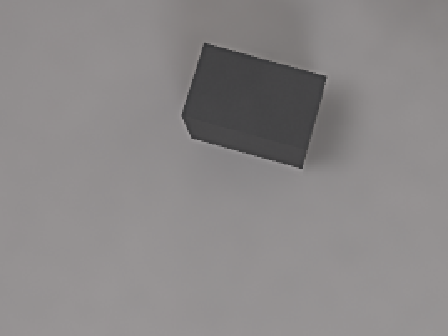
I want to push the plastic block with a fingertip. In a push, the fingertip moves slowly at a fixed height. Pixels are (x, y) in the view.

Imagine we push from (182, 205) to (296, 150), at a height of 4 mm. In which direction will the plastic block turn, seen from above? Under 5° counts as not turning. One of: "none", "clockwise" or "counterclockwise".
counterclockwise
